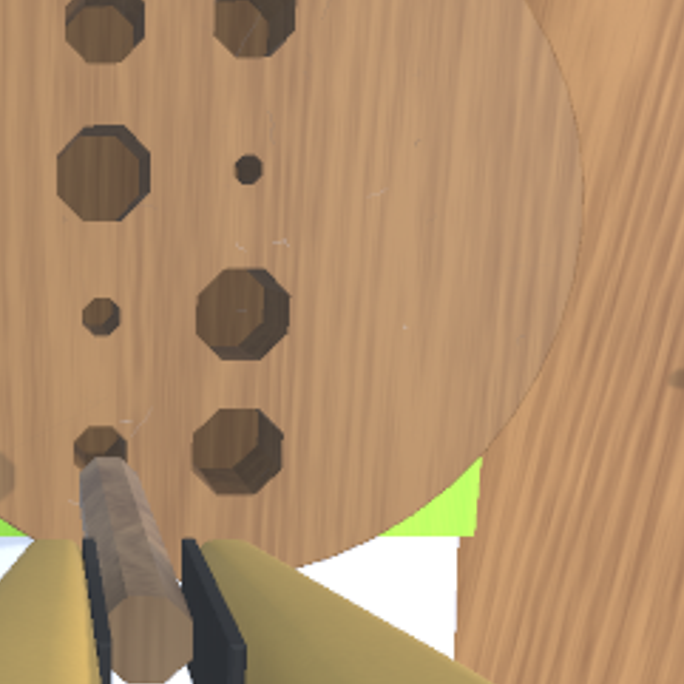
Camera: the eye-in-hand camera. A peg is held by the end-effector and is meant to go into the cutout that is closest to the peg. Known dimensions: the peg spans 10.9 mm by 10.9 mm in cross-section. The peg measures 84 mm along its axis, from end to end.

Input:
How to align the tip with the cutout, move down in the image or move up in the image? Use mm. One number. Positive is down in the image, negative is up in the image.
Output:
0.0
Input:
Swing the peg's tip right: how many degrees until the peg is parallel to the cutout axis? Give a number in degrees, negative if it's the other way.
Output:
0
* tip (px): [107, 485]
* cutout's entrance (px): [100, 452]
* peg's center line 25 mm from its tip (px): [115, 517]
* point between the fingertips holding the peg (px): [137, 591]
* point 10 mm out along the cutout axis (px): [102, 461]
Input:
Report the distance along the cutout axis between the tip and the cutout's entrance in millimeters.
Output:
Unclear from nearly end-on: probably 21 to 47 mm. A side view would settle it.
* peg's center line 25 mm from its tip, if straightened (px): [116, 517]
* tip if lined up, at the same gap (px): [108, 485]
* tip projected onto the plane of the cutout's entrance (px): [99, 452]
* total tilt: 0°
